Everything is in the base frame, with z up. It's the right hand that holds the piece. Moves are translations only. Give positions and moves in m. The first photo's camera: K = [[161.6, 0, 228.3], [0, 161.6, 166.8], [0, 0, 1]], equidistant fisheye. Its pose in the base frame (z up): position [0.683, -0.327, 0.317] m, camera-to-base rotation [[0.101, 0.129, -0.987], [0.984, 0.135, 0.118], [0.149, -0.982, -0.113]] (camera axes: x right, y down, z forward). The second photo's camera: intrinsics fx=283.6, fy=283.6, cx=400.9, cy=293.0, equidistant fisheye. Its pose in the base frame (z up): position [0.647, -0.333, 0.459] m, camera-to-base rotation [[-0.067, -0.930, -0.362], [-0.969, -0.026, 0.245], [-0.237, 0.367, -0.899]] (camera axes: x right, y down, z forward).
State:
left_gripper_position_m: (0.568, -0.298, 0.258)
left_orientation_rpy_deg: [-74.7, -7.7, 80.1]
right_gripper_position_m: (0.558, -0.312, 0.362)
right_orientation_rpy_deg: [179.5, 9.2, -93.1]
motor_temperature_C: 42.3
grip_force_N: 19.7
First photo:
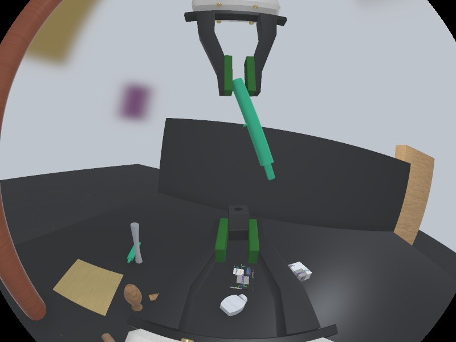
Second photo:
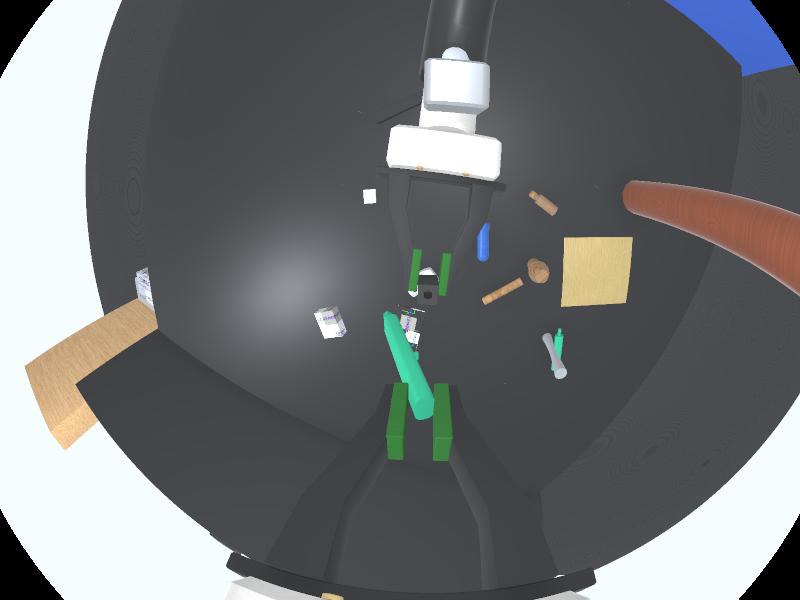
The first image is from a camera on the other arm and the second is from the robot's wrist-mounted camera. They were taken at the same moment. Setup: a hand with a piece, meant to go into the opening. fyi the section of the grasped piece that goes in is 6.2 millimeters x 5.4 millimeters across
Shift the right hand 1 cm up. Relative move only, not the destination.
(0.000, 0.000, 0.010)

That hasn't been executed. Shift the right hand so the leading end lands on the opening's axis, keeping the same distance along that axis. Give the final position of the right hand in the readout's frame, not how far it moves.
(0.562, -0.339, 0.358)
